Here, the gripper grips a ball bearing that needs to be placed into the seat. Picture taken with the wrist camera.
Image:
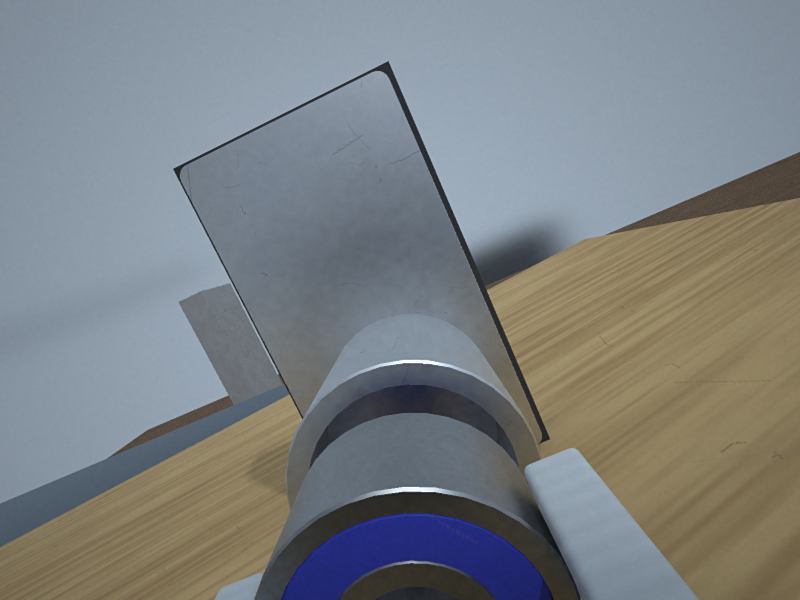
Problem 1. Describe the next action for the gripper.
It's lined up and straight, so guide it straight in.
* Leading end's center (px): (414, 525)
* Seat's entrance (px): (413, 485)
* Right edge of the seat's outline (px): (520, 483)
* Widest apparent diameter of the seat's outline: 211 px
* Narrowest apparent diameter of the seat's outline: 193 px
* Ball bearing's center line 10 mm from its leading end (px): (415, 579)
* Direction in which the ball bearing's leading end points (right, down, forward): [0.02, -0.15, 0.99]
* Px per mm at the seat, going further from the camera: 5.2
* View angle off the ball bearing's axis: 38°
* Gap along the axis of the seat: 10 mm
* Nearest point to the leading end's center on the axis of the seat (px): (415, 523)
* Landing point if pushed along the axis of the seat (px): (413, 487)
